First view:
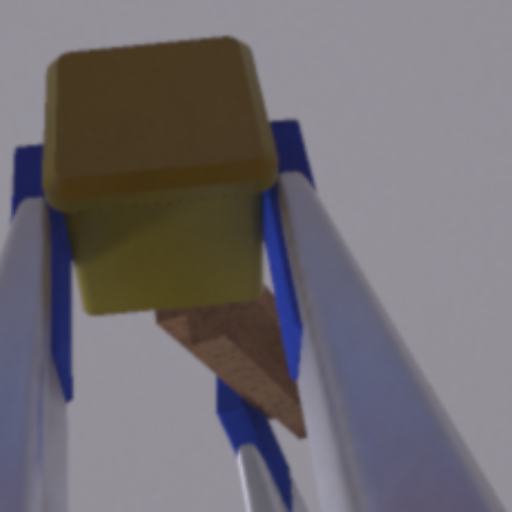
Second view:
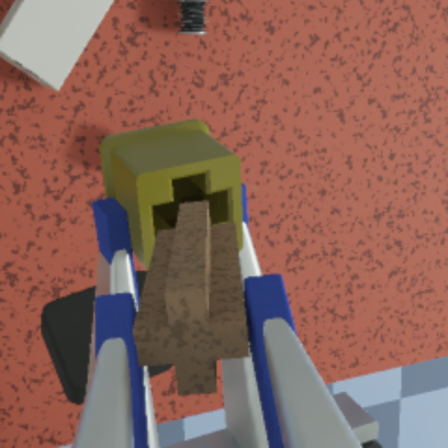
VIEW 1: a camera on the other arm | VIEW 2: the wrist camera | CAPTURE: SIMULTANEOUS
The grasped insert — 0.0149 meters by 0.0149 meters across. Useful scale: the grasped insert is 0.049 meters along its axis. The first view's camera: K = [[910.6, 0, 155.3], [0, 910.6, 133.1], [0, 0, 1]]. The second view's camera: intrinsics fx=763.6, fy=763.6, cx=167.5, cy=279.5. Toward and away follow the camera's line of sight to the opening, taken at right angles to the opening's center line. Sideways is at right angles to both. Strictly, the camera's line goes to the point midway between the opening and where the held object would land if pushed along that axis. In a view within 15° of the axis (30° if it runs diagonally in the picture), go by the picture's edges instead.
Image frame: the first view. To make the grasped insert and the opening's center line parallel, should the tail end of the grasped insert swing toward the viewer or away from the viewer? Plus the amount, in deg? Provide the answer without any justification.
12° toward
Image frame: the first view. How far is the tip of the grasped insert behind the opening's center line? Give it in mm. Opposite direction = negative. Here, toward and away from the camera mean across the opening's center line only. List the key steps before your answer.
The first view: leading end at (200, 292), opening at (166, 239)
The second view: leading end at (198, 239), opening at (192, 215)
Let g be the gap along the axis, d the offset away from the first view's camera, and s the offset to the right in the first view
s ≈ 4.0 mm
In the first view it looks 8.0 mm out along the axis: 0.66 g - 0.75 d + 0.02 s = 8.0
In the second view it looks -2.5 mm across the axis (right is positive): 0.57 d - 0.82 s = -2.5
Solving: g = 13.6 mm, d = 1.4 mm
So: 1.4
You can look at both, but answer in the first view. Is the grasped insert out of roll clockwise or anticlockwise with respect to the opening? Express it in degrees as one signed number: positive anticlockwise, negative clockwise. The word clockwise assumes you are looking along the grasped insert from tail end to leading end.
1
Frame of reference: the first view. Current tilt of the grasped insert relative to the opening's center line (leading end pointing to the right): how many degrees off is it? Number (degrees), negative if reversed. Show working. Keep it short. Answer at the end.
Leading end at (200, 292)
30 mm back along its center line: (270, 361)
If it were straight, that would be at (208, 406)
The difference has a component of 66.1 px to the right
At about 6.0 px/mm, that's 66.1 / 6.0 = 11.0 mm
Its tail end leans asin(11.0 / 30) = 22° that way, so its leading end points to the left
So: -22
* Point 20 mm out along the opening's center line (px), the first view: (175, 329)
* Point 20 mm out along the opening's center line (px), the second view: (231, 254)
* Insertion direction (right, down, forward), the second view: [-0.34, -0.44, 0.83]
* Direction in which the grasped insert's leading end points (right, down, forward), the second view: [0.06, -0.33, 0.94]
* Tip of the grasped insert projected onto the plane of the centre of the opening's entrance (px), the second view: (173, 213)
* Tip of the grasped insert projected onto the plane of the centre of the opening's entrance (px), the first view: (196, 229)
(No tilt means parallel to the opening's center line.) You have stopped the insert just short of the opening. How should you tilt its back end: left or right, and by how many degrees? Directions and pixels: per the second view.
Right, 11°
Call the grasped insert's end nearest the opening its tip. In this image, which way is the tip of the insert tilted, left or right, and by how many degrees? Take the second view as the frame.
Right, 11 degrees
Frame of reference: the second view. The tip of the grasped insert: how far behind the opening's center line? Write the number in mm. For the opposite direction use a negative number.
-3.4
